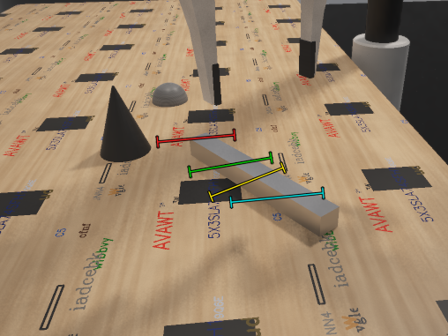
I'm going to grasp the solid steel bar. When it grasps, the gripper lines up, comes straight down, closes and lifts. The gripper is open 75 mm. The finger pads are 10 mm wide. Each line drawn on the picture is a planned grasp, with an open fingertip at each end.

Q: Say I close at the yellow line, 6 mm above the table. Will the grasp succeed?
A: Yes
